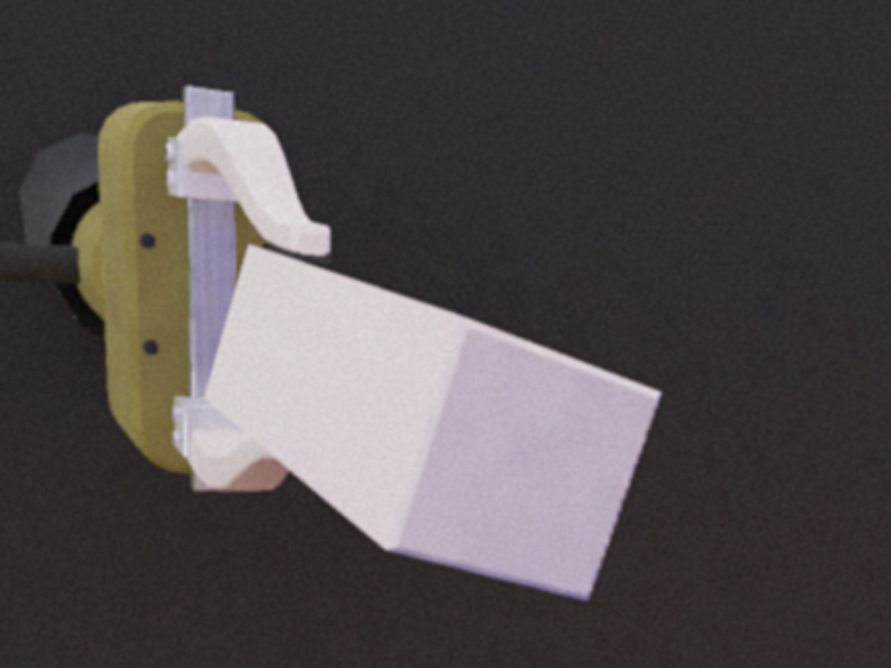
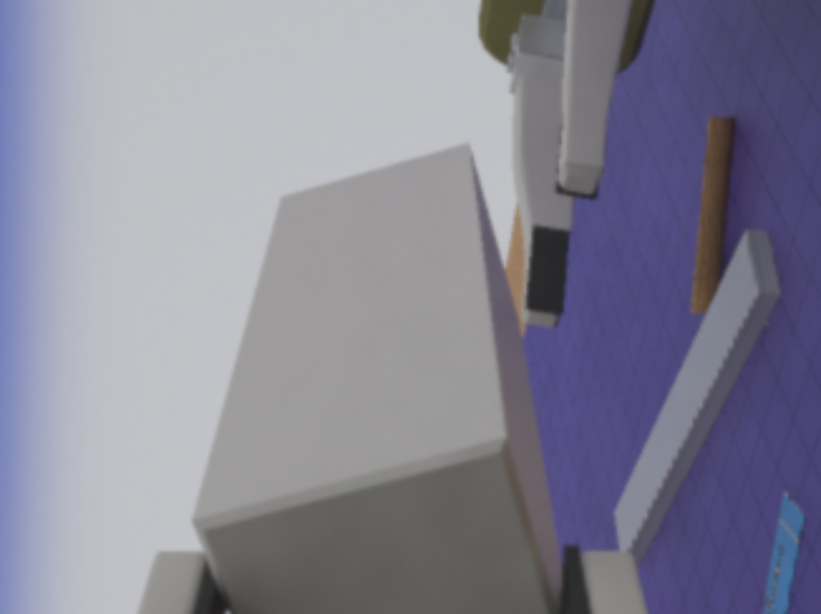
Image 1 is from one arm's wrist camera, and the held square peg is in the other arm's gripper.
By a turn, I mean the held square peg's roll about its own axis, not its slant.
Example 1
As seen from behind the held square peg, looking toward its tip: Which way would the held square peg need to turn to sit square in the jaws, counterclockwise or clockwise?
clockwise
